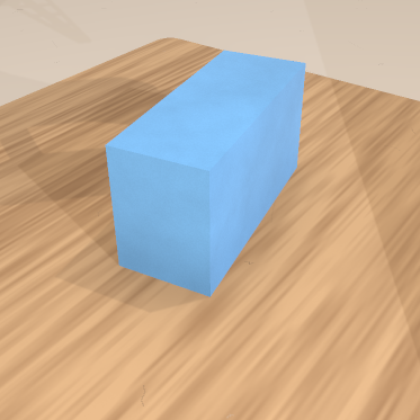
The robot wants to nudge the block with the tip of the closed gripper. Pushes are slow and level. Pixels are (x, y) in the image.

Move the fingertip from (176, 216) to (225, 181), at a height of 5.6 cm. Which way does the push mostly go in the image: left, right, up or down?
right

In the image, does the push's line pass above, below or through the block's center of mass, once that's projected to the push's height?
Below it

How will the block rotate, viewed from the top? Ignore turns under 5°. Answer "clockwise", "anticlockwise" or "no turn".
anticlockwise
